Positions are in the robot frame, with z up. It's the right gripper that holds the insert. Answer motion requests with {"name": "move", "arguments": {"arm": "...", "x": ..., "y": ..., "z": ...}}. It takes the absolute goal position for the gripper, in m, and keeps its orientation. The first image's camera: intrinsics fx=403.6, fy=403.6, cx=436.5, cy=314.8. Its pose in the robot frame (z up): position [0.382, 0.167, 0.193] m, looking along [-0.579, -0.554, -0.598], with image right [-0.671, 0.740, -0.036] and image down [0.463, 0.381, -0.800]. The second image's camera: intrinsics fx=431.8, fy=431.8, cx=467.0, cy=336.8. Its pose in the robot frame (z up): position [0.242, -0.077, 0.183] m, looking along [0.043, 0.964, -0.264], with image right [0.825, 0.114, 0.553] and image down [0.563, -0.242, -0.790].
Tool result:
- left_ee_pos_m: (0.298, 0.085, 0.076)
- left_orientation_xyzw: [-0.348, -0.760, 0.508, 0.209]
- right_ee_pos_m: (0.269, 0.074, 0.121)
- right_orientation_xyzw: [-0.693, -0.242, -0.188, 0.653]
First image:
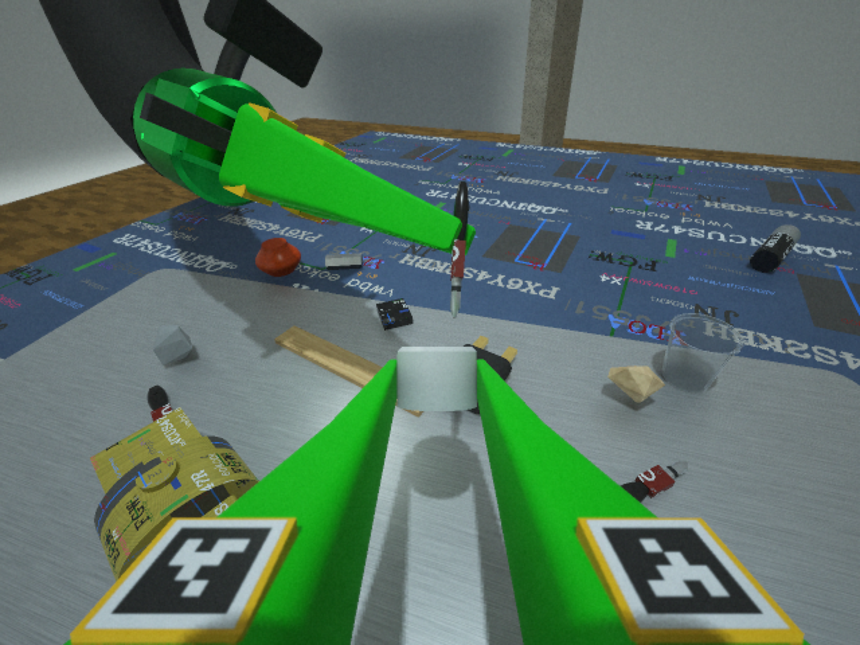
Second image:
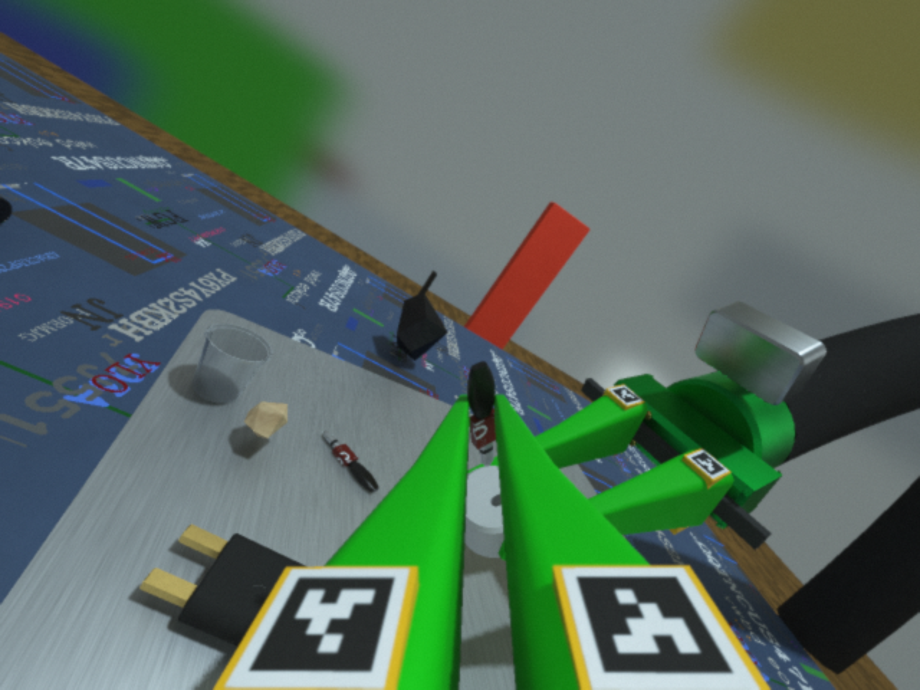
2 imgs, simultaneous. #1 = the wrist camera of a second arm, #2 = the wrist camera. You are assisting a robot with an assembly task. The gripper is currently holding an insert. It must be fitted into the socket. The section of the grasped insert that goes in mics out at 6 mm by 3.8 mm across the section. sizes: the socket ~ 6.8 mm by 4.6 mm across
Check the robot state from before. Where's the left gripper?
(0.298, 0.085, 0.076)
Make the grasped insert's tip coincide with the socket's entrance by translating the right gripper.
{"name": "move", "arguments": {"arm": "right", "x": 0.281, "y": 0.071, "z": 0.112}}
